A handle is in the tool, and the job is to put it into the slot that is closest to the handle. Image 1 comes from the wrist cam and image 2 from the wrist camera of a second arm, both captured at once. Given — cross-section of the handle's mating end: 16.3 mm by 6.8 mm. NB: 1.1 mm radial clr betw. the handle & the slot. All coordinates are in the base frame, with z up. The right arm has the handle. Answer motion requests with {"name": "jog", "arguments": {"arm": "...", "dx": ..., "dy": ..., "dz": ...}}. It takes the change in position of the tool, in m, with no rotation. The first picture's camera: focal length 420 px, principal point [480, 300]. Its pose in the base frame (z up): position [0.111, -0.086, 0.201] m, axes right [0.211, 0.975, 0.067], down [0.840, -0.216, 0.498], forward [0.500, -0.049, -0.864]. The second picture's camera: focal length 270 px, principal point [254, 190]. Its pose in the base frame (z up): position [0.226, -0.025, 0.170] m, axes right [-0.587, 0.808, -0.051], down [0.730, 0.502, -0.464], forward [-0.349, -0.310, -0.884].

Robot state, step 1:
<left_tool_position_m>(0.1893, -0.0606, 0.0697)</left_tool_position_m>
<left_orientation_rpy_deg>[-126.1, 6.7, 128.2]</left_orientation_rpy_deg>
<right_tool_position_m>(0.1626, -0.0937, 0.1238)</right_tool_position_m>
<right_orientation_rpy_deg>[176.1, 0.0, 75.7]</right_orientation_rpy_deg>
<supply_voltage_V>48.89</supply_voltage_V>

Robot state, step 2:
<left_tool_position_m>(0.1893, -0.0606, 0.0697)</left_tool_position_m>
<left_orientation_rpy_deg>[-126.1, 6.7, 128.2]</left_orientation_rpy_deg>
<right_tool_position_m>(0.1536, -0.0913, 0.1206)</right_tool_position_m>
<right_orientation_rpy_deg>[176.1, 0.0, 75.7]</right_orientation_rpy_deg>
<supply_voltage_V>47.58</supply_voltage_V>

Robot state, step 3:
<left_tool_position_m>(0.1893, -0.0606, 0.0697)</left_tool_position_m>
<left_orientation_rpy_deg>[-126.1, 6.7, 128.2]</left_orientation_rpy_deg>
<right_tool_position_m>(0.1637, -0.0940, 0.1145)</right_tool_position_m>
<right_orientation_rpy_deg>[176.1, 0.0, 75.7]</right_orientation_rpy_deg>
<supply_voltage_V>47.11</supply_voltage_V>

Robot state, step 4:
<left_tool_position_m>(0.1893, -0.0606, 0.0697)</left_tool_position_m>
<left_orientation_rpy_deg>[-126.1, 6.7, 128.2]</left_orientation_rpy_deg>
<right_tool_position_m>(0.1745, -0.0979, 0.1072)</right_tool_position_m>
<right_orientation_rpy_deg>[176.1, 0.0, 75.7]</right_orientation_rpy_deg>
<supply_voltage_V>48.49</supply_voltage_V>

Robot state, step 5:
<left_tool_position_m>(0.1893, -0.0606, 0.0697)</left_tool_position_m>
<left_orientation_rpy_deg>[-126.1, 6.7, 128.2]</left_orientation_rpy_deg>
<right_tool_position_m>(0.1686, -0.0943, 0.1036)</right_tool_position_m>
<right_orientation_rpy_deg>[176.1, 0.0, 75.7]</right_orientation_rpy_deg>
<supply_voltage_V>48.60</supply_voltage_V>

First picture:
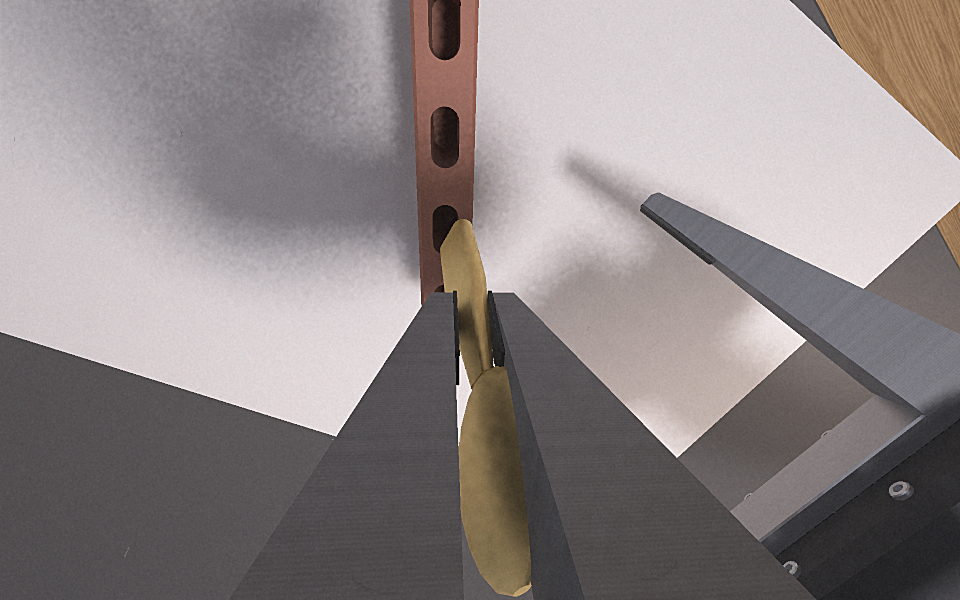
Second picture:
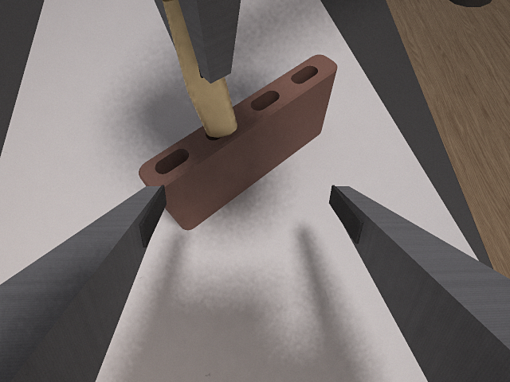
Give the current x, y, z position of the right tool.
(0.1686, -0.0943, 0.1036)
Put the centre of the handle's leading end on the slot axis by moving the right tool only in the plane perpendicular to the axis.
{"name": "jog", "arguments": {"arm": "right", "dx": -0.0018, "dy": -0.0030, "dz": 0.0000}}
